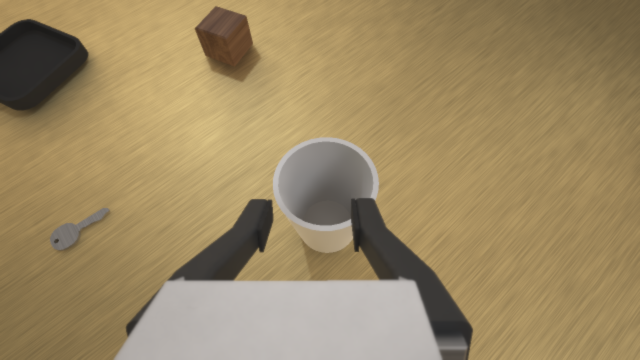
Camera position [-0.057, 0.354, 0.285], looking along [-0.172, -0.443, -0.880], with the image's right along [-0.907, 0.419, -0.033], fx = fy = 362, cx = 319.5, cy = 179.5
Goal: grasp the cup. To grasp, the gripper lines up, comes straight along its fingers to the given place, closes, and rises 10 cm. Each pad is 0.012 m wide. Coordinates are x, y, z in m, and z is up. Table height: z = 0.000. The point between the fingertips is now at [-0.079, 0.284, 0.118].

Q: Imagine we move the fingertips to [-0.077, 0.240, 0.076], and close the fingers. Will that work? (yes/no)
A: yes
